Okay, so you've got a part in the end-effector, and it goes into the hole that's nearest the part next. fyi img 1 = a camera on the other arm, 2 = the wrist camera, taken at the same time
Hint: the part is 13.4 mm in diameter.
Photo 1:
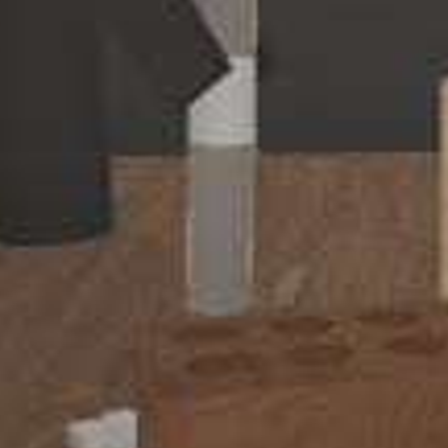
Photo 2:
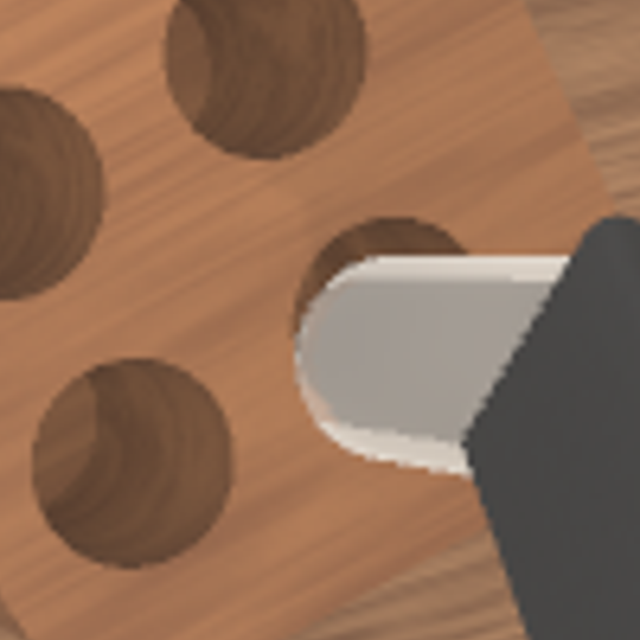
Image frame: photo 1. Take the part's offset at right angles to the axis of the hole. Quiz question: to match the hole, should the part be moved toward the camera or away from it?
Toward it

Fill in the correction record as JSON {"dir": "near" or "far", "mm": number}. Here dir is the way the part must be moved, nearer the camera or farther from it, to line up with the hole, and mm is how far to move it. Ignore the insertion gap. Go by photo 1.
{"dir": "near", "mm": 5}

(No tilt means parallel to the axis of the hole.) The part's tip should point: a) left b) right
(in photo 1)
b
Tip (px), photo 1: (219, 307)
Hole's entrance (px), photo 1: (219, 363)
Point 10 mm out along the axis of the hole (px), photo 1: (218, 316)
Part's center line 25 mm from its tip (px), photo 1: (220, 190)
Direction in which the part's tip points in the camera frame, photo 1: [-0.03, 1.00, 0.08]
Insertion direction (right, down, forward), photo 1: [0.01, 1.00, 0.09]
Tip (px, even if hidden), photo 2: (387, 357)
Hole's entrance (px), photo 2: (392, 322)
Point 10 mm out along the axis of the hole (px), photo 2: (454, 330)
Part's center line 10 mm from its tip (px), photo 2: (450, 363)
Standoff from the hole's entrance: 10 mm
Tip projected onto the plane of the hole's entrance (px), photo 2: (327, 347)
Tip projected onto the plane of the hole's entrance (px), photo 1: (220, 356)

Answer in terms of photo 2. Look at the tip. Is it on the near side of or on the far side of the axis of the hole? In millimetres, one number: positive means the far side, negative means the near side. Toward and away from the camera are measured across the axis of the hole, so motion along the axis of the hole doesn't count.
-4

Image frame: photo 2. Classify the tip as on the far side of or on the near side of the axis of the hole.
Near side
